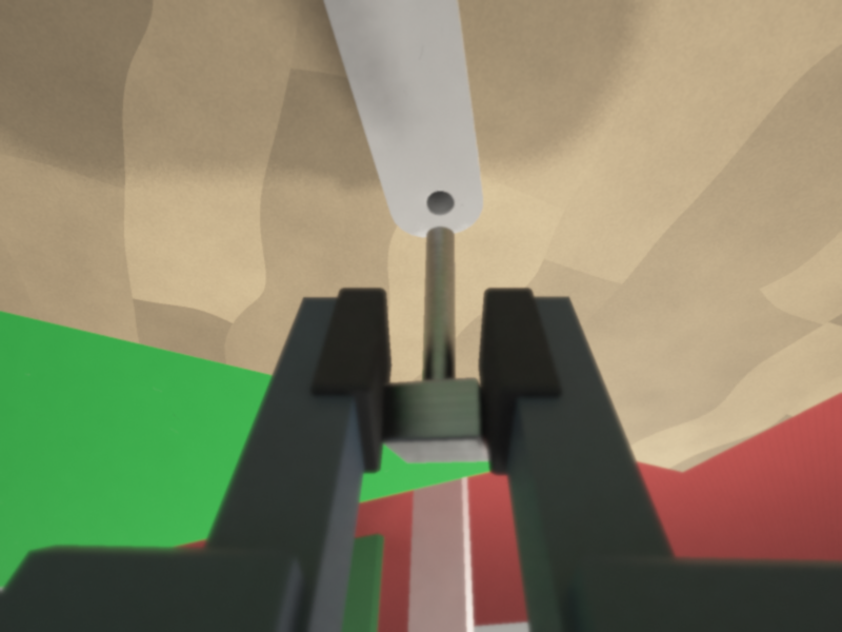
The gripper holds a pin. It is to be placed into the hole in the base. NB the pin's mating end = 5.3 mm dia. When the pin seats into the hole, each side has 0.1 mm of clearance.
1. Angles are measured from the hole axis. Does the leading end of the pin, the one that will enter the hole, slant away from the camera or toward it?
toward

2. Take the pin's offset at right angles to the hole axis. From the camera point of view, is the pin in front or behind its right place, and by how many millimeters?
In front, 0.7 mm

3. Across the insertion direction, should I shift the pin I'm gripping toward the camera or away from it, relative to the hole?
I should shift it away from the camera.
